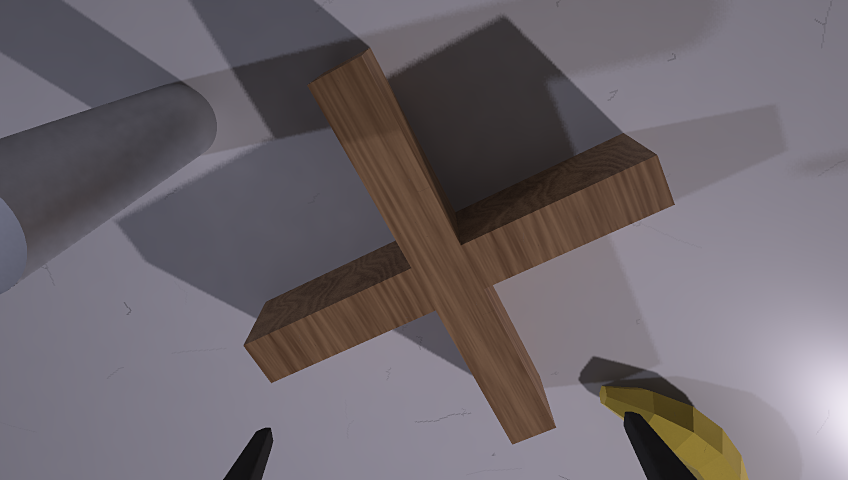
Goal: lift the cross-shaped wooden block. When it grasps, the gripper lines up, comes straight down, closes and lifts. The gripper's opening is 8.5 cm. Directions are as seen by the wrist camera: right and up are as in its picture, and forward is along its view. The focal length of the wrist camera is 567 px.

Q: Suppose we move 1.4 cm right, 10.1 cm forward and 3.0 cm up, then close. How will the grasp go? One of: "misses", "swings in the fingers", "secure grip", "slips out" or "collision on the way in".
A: collision on the way in
